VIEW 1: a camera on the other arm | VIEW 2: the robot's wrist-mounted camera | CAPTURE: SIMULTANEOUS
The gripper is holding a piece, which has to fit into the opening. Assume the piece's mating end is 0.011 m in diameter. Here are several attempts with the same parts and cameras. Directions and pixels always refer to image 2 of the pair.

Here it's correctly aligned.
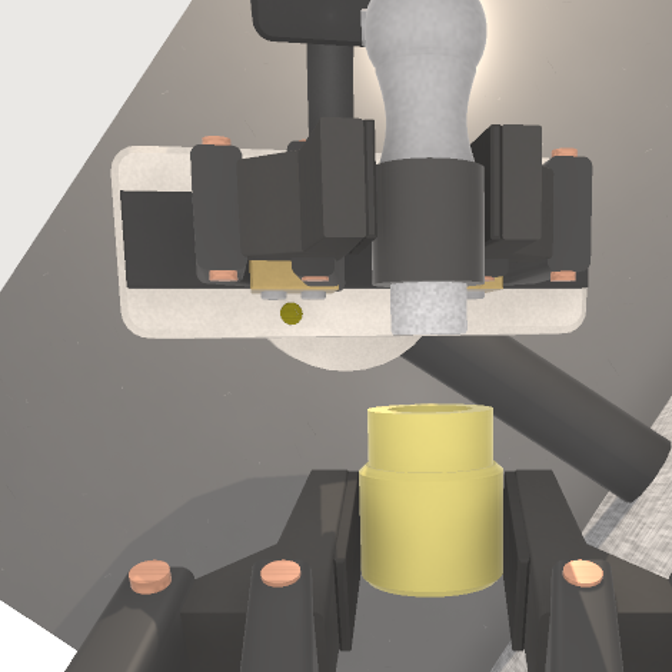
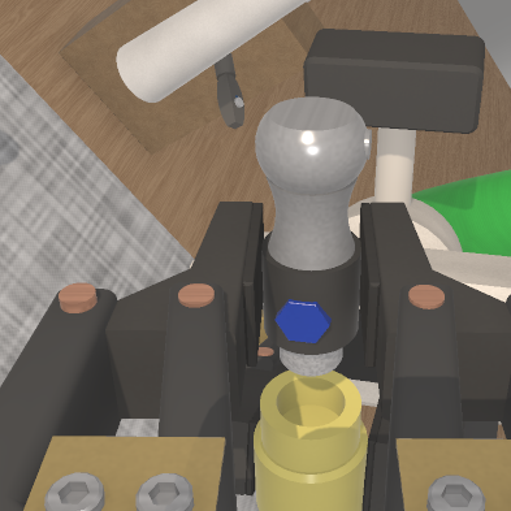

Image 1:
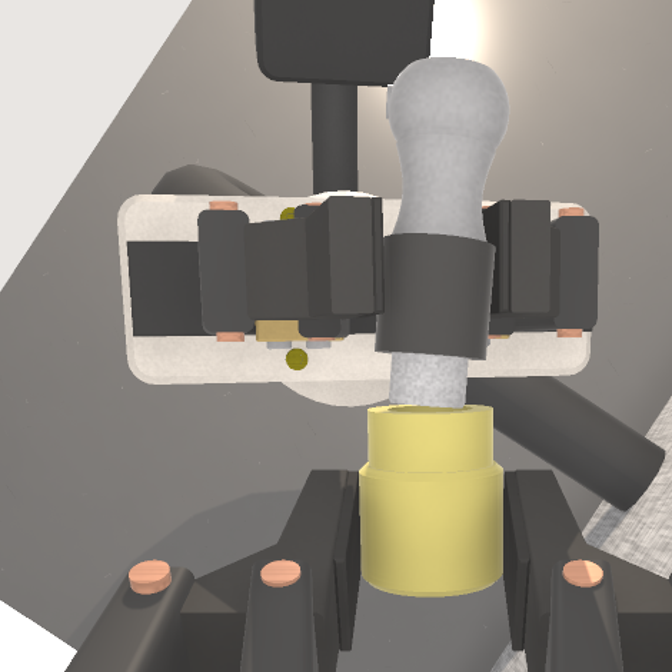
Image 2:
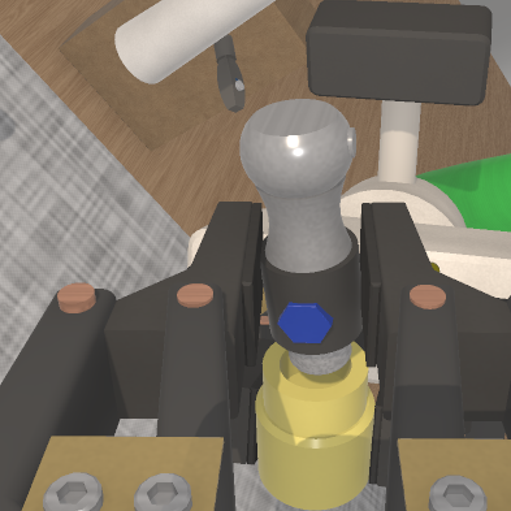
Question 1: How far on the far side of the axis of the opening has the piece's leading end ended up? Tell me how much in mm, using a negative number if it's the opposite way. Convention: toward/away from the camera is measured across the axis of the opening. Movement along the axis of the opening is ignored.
+2
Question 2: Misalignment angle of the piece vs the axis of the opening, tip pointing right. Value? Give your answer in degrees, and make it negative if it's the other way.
+6
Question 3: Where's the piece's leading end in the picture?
[320, 353]
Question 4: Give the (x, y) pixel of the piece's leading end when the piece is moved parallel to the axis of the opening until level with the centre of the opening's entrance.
[320, 356]
